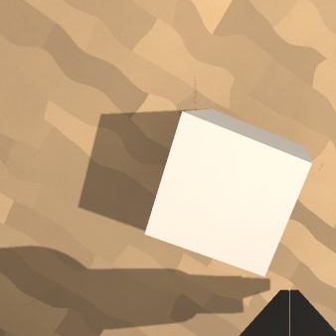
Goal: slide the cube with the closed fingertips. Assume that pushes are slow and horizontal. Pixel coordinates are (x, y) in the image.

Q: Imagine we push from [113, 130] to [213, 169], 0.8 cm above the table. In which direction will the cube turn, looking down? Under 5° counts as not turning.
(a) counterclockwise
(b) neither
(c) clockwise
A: b
